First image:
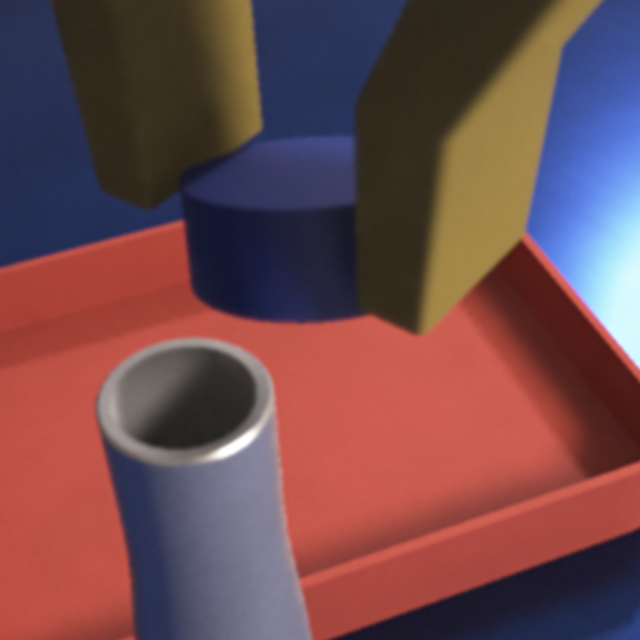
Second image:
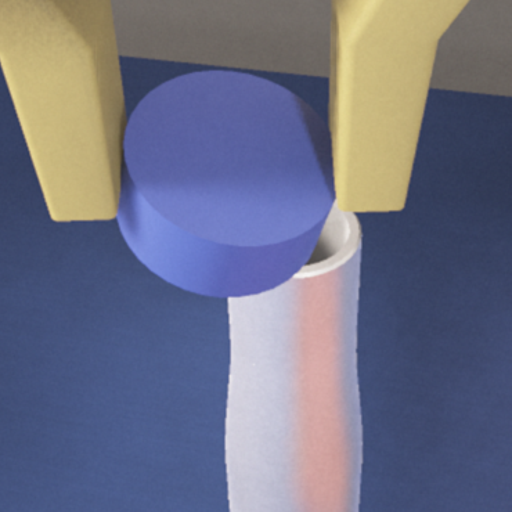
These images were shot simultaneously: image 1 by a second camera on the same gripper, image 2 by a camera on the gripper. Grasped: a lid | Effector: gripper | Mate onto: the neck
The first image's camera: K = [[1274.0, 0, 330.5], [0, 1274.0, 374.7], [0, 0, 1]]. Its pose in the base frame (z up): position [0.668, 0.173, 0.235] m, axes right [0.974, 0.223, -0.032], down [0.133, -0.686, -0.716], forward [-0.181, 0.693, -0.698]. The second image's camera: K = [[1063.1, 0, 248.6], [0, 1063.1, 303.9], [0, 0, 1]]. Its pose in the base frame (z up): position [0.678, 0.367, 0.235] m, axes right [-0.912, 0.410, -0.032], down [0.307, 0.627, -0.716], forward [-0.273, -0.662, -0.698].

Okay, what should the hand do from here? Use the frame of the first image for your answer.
Swing the lid's upper end 19 degrees closer to the camera, pivoting on its lower end. Shift the lid 15 mm left and 2 mm closer to the camera. Then guide it straight on.
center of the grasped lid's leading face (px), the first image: (315, 276)
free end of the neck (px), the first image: (184, 396)
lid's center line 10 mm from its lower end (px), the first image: (309, 182)
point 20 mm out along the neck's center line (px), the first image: (161, 251)
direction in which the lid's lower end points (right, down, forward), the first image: [0.06, 0.91, 0.42]
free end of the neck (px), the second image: (292, 229)
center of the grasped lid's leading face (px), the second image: (218, 210)
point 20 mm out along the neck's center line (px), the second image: (292, 109)
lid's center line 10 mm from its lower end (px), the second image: (232, 160)
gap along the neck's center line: 13 mm
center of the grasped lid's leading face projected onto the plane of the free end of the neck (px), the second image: (223, 288)
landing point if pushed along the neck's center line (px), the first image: (320, 369)

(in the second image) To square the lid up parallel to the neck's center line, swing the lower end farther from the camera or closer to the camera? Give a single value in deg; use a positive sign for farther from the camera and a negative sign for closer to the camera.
-15

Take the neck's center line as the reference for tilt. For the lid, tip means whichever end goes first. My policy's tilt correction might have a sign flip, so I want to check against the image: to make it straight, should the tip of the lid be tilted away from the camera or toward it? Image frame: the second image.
The tip should be tilted toward the camera.
